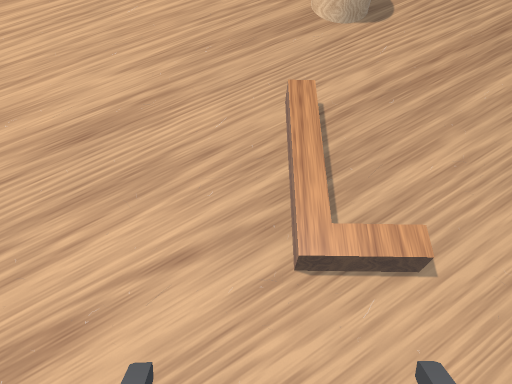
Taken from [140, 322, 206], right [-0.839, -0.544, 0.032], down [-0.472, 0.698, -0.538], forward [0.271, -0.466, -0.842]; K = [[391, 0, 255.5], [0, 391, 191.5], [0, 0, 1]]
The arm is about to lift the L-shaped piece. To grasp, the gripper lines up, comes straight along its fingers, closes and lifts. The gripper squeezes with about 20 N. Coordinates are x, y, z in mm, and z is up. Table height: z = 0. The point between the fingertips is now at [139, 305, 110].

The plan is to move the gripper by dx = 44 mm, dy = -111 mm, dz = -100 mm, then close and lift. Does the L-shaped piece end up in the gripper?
Yes.

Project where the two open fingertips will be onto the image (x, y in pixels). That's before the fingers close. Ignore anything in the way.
[250, 184] and [349, 185]

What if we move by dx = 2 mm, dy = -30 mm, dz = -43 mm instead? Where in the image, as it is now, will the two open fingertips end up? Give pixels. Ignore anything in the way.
[228, 308] and [395, 308]

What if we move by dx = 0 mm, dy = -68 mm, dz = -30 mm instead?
[290, 215] and [449, 217]
